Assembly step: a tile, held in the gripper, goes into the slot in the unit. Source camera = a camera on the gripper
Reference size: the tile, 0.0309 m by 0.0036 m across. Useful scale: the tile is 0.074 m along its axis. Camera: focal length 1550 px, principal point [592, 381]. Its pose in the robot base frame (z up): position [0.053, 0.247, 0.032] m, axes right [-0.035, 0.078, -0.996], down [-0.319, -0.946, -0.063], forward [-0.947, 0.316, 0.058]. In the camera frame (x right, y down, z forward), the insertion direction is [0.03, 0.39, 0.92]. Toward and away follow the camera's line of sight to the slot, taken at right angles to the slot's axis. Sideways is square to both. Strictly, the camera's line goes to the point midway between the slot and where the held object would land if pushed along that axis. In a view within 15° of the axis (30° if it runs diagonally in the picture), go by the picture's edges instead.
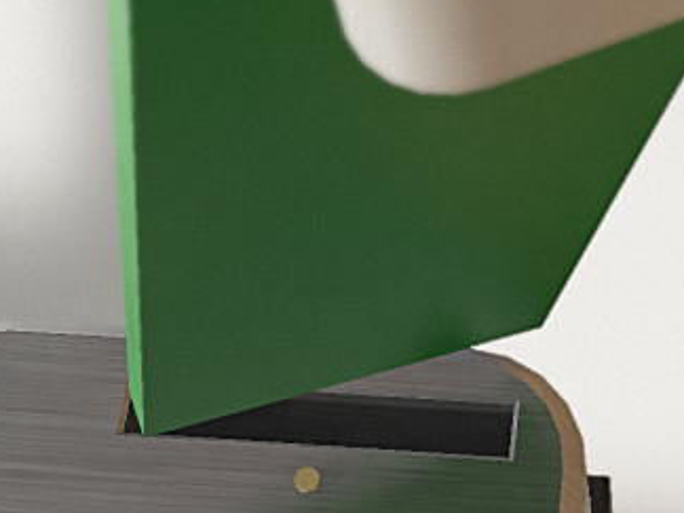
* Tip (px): [344, 359]
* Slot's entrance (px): [317, 416]
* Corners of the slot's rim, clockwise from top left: [132, 378], [514, 402], [508, 456], [121, 430]
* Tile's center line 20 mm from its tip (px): [377, 243]
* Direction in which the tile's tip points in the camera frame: [-0.25, 0.35, 0.90]
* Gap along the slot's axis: 12 mm
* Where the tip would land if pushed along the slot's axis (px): [370, 419]
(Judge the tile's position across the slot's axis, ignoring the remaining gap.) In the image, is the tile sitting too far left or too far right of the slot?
Right
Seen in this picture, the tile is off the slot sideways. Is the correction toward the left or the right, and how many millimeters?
Toward the left, 4 mm
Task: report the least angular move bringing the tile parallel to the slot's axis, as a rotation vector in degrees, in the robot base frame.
[1, -16, 0]
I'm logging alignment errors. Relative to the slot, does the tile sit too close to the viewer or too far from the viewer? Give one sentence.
It sits too close to the viewer.
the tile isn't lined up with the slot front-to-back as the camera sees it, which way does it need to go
back, away from the camera
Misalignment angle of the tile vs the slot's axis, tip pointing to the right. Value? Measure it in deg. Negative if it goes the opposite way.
-14
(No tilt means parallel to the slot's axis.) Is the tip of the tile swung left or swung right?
It's swung left.
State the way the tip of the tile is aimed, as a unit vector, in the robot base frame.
[-0.96, -0.07, 0.28]
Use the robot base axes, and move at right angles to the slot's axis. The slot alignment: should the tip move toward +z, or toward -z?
+z
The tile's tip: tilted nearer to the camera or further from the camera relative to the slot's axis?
Further
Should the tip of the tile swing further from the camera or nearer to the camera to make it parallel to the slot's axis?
Nearer
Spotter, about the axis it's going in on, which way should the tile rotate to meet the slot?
Clockwise
